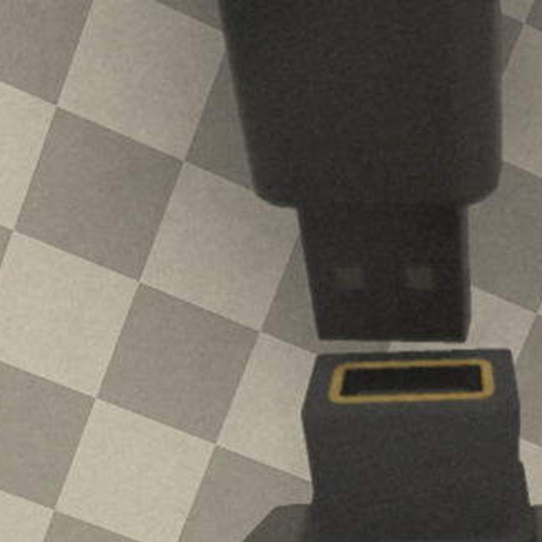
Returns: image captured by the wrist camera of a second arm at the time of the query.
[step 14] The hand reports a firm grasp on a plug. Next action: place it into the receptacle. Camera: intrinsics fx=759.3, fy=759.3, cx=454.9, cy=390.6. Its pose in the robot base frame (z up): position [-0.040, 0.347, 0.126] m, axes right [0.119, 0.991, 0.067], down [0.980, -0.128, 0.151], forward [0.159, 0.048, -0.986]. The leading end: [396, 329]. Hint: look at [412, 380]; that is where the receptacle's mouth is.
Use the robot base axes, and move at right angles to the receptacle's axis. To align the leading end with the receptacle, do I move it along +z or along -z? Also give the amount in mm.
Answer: 1.5 mm -z
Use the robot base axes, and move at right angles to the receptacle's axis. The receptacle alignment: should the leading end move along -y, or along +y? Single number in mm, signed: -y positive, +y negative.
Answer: -1.1
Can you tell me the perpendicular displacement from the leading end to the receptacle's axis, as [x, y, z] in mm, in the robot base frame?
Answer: [-0.6, 1.1, -1.5]
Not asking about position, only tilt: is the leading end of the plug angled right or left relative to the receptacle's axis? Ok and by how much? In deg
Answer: 1° right
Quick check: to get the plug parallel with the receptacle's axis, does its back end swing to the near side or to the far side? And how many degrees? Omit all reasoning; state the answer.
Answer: 2° to the far side
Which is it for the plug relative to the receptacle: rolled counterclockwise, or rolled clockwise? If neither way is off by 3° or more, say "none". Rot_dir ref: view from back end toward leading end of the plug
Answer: clockwise
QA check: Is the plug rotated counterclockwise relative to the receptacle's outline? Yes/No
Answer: No
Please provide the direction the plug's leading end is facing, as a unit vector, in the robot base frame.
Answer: [0.90, -0.04, -0.43]
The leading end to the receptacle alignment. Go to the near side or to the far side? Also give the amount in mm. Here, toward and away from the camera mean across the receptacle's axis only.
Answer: 1.6 mm to the far side
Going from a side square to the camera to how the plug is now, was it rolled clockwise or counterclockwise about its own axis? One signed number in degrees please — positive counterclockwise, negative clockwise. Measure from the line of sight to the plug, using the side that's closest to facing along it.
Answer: -13
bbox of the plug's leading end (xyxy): [316, 314, 472, 345]
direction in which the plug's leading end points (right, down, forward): [0.04, 0.83, 0.56]
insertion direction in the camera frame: [0.03, 0.84, 0.54]
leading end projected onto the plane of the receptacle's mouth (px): [400, 391]
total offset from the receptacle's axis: 1.9 mm
